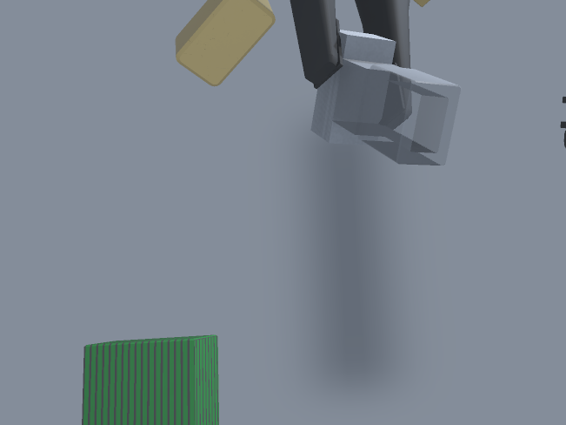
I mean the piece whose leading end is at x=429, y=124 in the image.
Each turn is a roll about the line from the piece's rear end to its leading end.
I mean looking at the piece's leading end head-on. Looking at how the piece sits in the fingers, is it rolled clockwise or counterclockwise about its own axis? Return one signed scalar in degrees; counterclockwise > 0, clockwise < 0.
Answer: +25

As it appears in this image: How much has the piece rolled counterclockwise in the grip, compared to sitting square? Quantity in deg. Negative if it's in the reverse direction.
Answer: +25

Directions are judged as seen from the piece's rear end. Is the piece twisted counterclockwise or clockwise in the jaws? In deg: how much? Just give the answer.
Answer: clockwise, 25 degrees

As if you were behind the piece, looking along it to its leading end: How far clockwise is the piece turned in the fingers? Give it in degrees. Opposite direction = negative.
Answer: +25
